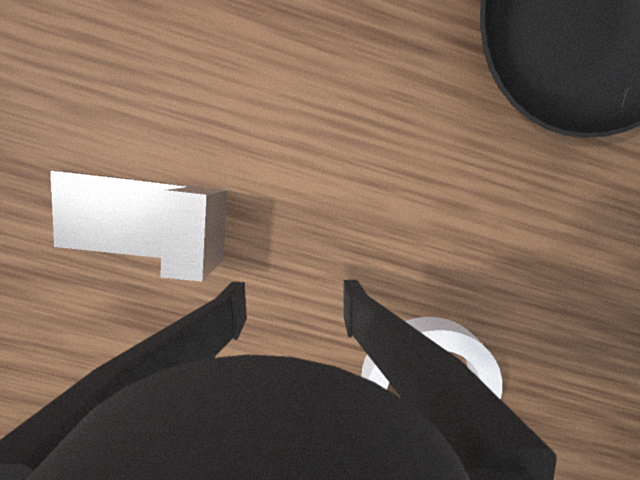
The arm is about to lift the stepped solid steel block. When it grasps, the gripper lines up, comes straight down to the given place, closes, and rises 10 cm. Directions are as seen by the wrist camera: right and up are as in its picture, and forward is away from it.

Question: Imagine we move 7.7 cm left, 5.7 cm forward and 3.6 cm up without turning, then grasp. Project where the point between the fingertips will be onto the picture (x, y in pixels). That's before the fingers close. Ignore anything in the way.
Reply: [188, 232]

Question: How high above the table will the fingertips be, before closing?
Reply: 2.9 cm

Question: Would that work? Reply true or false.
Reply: true
